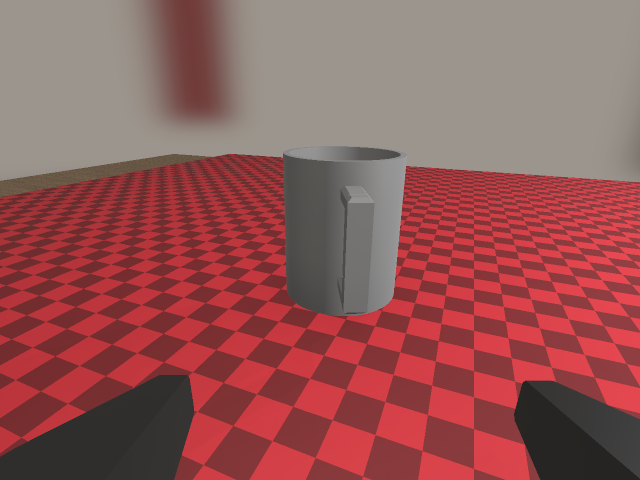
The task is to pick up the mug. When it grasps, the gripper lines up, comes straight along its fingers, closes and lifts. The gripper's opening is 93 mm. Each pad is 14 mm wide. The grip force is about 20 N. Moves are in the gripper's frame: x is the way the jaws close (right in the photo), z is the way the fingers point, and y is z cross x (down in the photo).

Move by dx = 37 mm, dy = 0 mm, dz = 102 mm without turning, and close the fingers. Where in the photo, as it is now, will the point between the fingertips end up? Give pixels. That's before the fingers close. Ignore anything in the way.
(406, 255)

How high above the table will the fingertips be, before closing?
39 mm

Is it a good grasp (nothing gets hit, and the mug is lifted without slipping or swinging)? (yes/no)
yes

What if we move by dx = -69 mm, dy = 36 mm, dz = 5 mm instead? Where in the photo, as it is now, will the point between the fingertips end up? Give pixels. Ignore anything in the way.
(142, 464)

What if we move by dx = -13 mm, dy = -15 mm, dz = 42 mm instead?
(314, 281)

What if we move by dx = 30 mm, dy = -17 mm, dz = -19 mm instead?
(502, 406)

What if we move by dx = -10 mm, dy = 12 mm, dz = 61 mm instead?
(321, 313)

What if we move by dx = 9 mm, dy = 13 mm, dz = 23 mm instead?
(372, 376)

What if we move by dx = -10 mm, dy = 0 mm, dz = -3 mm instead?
(319, 404)

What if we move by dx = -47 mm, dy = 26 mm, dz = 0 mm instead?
(201, 459)

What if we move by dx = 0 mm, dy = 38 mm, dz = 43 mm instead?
(342, 387)
